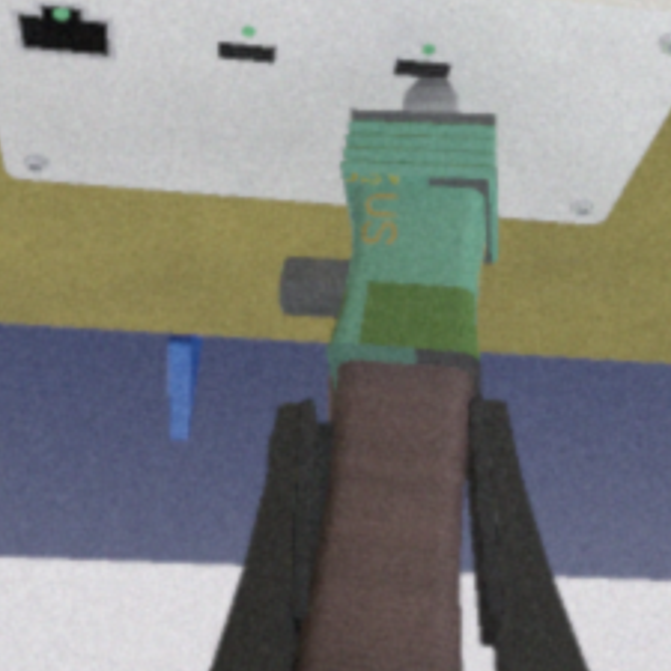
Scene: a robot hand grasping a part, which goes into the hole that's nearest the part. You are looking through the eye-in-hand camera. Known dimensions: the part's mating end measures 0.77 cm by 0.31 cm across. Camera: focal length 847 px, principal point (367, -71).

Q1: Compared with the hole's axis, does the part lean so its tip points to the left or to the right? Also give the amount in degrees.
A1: Right, 7°

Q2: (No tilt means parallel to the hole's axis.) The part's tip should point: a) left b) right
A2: a
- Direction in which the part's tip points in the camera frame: [0.13, -0.58, 0.80]
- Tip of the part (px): (433, 81)
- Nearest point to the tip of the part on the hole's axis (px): (422, 71)

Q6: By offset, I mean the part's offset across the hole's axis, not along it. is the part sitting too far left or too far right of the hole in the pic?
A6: too far right

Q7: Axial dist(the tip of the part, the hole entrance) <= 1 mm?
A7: Yes

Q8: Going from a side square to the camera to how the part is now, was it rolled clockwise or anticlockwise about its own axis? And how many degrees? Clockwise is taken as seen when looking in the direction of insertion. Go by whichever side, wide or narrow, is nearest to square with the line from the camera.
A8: Anticlockwise, 7°
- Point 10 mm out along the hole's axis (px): (426, 125)
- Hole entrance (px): (422, 69)

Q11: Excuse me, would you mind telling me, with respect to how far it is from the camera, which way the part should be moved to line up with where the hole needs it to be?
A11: Nearer the camera

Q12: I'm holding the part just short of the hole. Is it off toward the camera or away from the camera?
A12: It's off away from the camera.

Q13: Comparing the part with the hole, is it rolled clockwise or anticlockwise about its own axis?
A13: Anticlockwise

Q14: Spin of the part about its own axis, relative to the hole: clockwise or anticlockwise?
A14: Anticlockwise

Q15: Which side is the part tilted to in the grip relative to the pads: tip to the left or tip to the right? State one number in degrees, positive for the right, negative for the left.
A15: 8
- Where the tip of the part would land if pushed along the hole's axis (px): (433, 78)
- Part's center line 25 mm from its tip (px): (419, 227)

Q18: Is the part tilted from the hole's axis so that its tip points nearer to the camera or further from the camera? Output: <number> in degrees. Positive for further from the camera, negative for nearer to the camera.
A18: 5

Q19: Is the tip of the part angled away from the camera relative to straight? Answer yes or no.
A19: yes
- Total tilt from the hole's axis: 9°
